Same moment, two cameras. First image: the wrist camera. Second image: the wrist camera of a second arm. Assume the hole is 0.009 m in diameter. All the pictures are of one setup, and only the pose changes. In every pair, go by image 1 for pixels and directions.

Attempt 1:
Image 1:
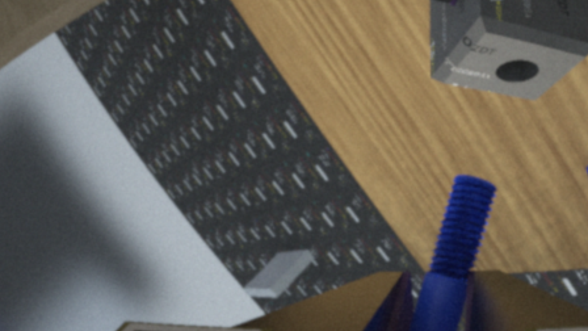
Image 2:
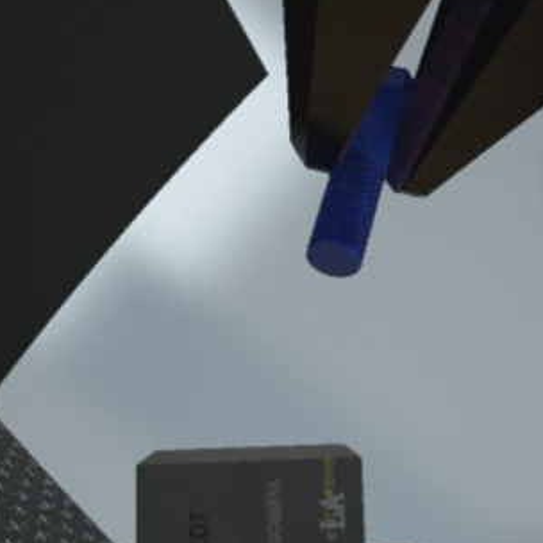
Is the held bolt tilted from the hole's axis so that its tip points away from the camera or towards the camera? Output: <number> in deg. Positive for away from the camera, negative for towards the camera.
-4
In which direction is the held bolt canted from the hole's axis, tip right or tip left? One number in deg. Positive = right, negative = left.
19

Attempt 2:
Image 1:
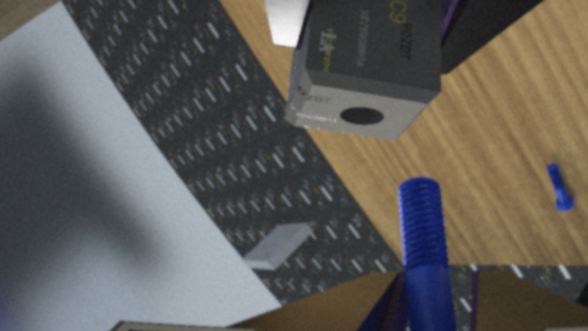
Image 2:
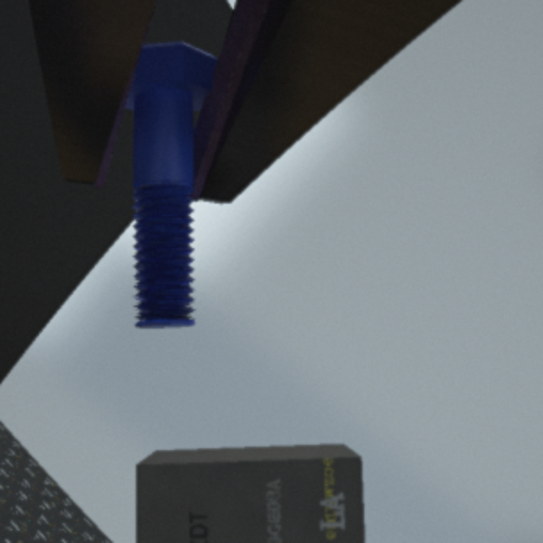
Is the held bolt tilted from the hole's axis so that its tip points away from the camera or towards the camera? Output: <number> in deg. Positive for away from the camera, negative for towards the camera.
15
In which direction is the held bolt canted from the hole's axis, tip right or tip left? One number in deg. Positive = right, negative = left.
-4
